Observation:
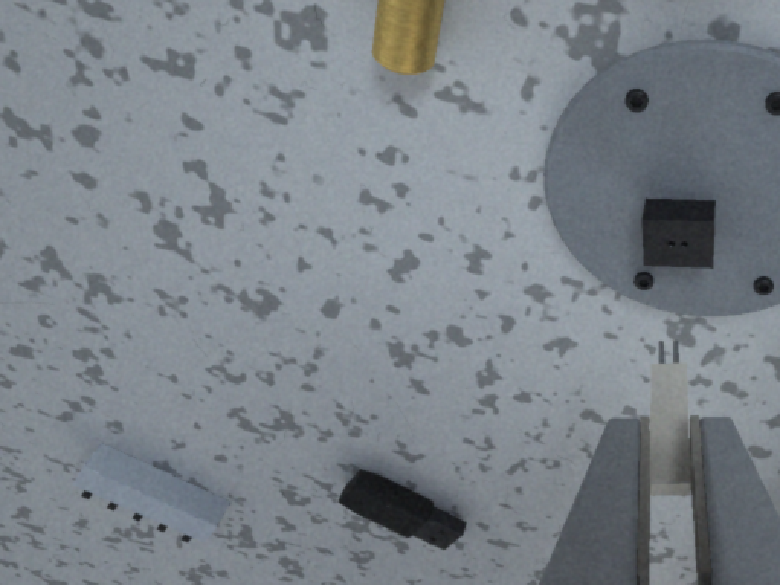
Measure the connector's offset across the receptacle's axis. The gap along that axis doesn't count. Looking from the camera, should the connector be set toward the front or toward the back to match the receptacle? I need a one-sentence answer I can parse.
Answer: It should be set toward the front.

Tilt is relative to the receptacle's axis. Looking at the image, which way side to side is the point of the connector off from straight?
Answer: Left
